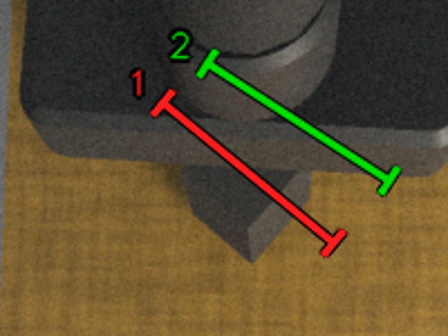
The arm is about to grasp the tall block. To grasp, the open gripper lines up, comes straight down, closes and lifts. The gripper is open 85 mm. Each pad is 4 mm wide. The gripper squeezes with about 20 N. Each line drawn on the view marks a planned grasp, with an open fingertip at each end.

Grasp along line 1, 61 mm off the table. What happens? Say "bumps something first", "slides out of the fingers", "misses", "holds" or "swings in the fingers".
holds
